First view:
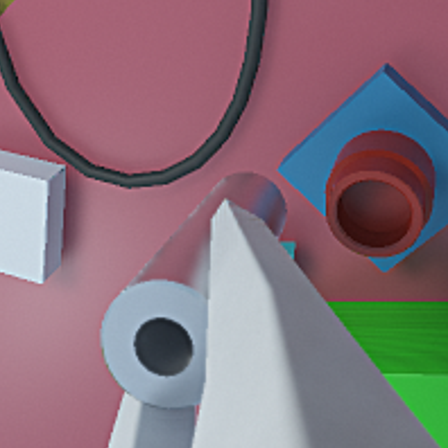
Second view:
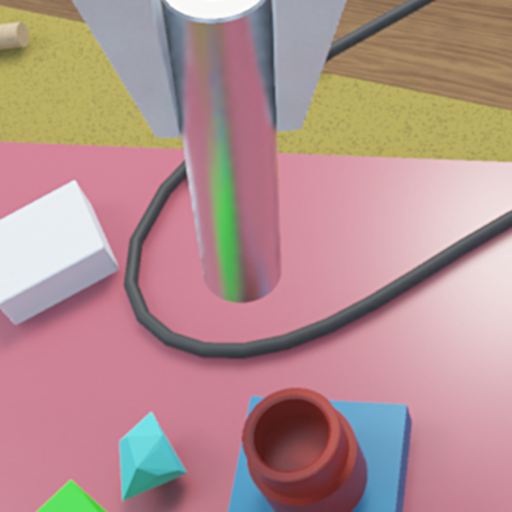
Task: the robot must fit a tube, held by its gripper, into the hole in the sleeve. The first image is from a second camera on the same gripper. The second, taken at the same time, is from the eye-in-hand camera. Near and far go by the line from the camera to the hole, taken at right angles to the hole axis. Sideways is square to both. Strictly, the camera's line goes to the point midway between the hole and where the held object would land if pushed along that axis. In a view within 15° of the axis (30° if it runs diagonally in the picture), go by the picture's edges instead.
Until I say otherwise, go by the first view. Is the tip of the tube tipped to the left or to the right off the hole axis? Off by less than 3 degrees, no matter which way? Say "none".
none
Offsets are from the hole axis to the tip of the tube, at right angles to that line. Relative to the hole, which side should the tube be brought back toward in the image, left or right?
Right
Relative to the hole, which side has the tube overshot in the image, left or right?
Left
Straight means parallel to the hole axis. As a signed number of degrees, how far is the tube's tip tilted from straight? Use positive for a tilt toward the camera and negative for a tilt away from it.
-13°
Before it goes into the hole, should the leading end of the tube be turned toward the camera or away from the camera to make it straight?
toward
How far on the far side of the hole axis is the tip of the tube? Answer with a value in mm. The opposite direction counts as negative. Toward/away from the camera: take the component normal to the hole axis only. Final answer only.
-3
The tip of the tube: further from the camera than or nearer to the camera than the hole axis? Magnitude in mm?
nearer, 3 mm
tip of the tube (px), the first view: [246, 210]
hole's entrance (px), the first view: [373, 215]
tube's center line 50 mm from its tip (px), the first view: [210, 270]
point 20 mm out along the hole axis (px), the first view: [365, 247]
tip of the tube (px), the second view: [242, 270]
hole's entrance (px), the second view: [290, 432]
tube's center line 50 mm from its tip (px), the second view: [229, 131]
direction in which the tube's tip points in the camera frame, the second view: [0.06, 0.57, 0.82]
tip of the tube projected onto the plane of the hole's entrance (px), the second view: [274, 334]
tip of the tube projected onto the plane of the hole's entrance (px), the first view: [274, 164]
